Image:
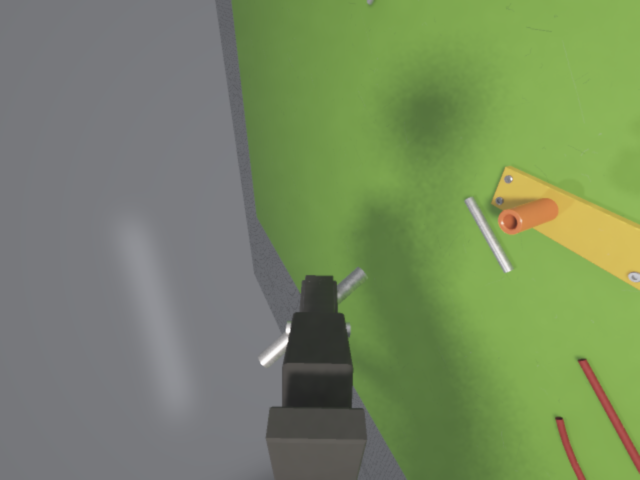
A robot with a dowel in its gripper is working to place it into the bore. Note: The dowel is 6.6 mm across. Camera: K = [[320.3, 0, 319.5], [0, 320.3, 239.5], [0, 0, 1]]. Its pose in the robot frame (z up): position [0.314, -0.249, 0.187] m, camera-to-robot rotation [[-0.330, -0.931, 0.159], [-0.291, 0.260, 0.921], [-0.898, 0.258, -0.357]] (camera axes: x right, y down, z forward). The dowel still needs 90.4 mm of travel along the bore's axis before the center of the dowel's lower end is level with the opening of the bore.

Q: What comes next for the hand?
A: Swing the dowel's tail end 22° toward the top of the picture and 18° to the near side, pivoting on its tip. Move the dowel 1 mm to the near side. Then slide it straight in.
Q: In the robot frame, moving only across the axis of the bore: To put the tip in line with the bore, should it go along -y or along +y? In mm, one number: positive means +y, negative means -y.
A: -1
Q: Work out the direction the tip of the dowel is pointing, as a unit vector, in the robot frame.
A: [0.37, -0.30, -0.88]
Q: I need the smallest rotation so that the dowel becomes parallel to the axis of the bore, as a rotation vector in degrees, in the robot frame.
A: [18, 22, 0]
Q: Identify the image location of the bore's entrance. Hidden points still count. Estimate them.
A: (509, 222)
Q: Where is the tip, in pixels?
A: (363, 272)
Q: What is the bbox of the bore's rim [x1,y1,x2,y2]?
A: [502, 214, 516, 229]
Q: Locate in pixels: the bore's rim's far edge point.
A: (502, 224)
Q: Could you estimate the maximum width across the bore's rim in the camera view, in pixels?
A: 16 px
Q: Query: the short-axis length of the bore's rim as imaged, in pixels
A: 14 px
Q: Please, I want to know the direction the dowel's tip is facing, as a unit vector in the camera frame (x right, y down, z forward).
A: [0.75, -0.65, 0.09]
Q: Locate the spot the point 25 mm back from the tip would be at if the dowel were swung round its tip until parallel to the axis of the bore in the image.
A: (310, 290)
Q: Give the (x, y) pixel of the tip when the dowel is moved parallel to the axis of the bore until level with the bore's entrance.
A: (508, 222)
